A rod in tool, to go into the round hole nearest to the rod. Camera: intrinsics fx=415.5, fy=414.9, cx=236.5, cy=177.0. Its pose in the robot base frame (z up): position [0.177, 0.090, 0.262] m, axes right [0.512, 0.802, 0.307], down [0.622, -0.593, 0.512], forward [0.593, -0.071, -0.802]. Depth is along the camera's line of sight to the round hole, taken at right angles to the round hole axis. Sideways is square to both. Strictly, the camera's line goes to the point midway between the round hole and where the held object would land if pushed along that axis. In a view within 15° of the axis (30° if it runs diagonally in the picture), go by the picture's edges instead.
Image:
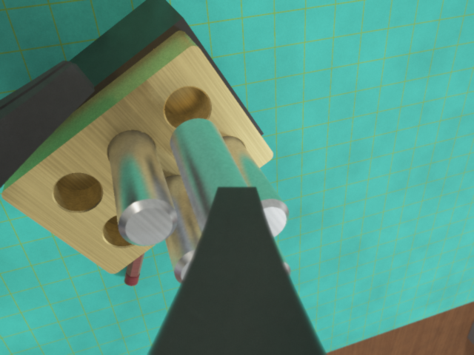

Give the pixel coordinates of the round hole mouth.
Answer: [188, 109]

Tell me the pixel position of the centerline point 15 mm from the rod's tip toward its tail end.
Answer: [204, 162]

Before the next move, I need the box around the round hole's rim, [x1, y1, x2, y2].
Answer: [164, 87, 210, 130]

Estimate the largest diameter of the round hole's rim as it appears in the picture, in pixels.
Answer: 46

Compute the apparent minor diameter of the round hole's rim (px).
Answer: 42

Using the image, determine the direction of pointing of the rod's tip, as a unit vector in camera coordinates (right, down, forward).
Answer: [-0.32, -0.64, 0.70]

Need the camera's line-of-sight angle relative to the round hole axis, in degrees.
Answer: 25

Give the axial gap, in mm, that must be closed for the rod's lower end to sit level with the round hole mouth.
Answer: 19.9 mm

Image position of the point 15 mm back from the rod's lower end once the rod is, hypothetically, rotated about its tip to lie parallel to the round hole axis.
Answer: [203, 156]

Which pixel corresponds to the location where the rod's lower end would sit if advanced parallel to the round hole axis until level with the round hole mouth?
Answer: [182, 115]

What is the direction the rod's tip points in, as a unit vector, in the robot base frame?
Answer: [-0.15, 0.07, -0.99]

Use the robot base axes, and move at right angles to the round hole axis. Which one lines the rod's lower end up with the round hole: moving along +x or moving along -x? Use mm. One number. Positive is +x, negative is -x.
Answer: -0.6

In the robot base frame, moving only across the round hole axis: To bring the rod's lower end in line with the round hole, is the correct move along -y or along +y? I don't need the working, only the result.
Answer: +y

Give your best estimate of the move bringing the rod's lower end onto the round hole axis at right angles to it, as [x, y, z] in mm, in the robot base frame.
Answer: [-0.6, 3.1, 0.0]

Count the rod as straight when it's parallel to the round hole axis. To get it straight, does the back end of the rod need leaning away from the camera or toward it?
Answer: Toward the camera

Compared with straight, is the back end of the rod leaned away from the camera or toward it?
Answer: Away from the camera
